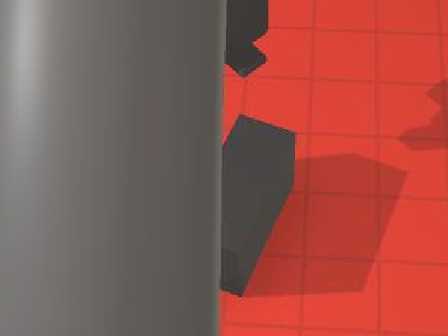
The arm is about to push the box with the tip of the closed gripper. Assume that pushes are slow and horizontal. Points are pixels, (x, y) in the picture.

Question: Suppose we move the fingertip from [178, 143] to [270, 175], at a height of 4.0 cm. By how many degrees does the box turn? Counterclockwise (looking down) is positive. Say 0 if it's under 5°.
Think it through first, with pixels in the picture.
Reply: In the picture, it goes mostly right.
The center of mass is at [240, 205].
The push's line passes above the center of mass.
Pushing right, above the center of mass, turns it clockwise.
Answer: -53
